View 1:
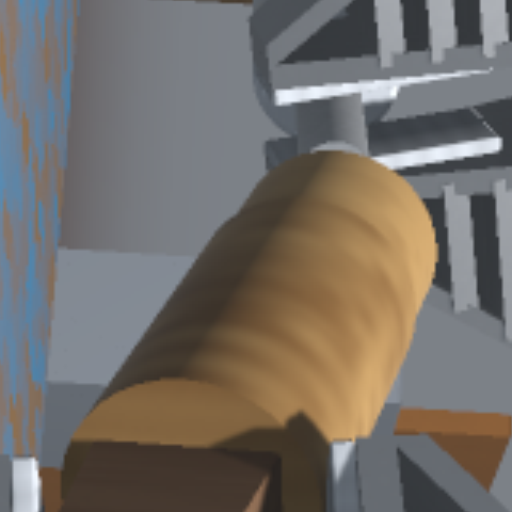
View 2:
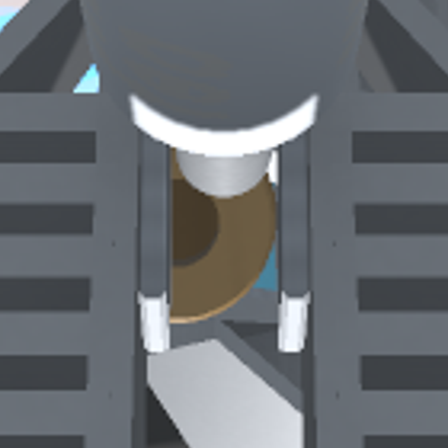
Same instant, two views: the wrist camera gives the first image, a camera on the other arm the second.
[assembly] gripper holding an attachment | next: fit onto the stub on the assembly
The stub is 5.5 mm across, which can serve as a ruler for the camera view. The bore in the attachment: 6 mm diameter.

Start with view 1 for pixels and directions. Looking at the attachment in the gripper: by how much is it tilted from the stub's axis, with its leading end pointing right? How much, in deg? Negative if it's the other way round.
13.3

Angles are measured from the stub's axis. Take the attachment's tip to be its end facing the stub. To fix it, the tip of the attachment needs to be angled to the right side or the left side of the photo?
It needs to be angled to the left side.

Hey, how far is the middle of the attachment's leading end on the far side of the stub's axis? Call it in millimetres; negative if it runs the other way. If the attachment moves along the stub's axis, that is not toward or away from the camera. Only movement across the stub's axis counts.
-3

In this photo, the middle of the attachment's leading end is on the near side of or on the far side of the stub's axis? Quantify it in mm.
Near side, 3 mm
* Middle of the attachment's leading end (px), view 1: [337, 245]
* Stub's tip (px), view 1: [335, 177]
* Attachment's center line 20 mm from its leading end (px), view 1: [269, 364]
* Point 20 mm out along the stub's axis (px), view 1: [343, 269]
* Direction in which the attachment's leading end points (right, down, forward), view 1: [0.22, -0.45, 0.87]
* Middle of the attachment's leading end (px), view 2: [175, 223]
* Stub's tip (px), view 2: [223, 149]
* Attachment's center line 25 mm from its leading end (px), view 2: [179, 207]
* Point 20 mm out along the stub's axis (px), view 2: [223, 214]
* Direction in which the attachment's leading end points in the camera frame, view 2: [0.01, -0.03, -1.00]
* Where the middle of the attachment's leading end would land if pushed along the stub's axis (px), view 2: [167, 147]
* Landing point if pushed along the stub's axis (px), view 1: [328, 135]
